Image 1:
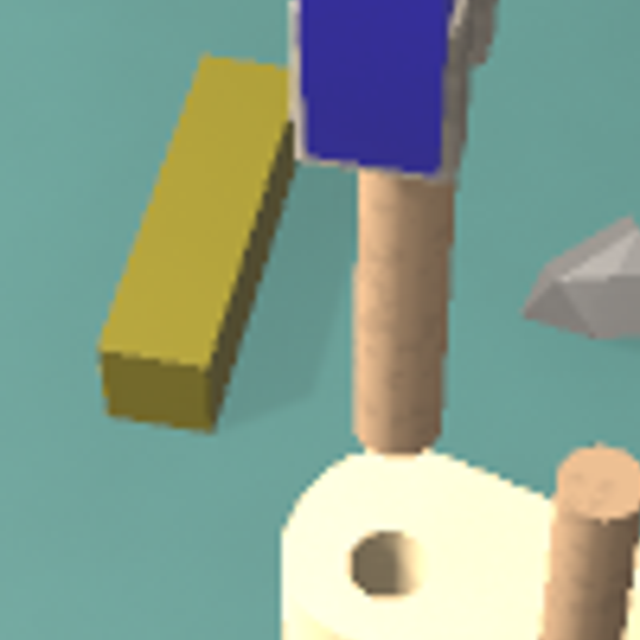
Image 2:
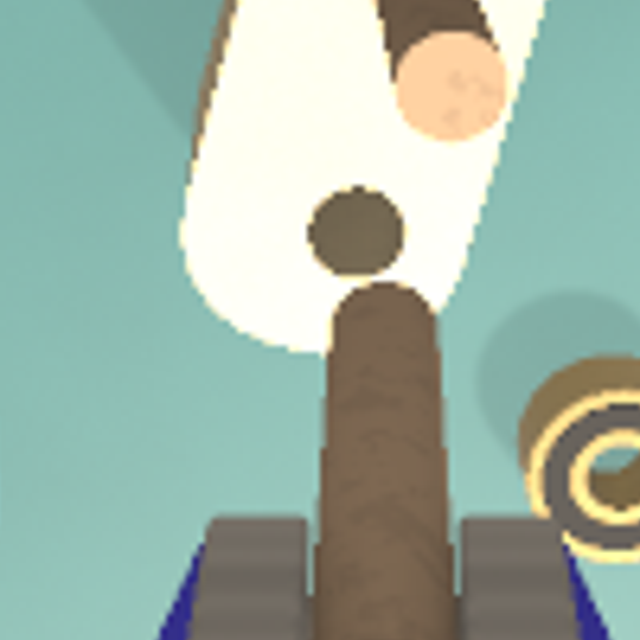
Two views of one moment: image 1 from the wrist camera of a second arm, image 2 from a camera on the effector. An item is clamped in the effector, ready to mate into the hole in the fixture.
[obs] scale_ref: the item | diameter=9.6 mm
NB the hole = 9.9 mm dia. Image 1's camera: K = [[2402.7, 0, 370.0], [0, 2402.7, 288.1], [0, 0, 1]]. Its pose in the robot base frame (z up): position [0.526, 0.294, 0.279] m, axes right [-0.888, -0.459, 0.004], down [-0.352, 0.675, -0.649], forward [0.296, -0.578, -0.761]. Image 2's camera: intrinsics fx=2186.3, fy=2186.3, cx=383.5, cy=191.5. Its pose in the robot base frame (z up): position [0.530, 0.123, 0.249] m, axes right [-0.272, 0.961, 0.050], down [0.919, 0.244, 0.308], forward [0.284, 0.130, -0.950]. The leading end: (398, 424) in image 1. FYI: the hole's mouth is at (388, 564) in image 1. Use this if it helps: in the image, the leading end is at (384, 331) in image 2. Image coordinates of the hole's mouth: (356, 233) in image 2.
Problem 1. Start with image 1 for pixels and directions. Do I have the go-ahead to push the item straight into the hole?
No. Tilt the item's rear end 3° toward the camera, pivoting on its leading end. Move the item 1 mm left and 1 mm away from the camera. Then push it straight in.
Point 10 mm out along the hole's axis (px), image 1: (389, 516)
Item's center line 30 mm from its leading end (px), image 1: (405, 230)
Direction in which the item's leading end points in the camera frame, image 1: [-0.02, 0.68, 0.73]
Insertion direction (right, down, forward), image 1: [0.00, 0.65, 0.76]
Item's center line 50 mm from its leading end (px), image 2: (384, 610)
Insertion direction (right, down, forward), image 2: [-0.05, -0.31, 0.95]
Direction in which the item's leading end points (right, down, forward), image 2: [0.00, -0.31, 0.95]
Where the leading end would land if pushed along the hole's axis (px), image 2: (369, 223)
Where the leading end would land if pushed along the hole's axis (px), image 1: (395, 575)
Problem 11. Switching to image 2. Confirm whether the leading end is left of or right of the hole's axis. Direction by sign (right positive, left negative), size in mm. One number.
1
